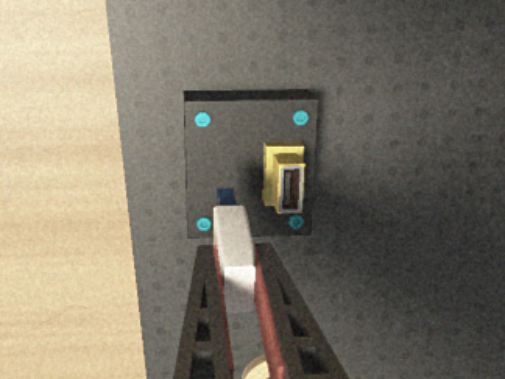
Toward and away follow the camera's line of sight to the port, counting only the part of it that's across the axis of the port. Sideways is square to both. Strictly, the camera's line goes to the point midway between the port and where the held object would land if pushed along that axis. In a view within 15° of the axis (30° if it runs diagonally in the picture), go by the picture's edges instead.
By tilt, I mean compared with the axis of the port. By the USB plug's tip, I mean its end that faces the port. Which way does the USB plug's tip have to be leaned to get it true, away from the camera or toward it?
Away
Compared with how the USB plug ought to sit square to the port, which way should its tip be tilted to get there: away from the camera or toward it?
Away from the camera
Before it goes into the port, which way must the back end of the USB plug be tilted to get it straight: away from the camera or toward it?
The back end must be tilted 10.2° toward the camera.
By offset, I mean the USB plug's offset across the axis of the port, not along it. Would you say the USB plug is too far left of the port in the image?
Yes
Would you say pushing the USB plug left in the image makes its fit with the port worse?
Yes
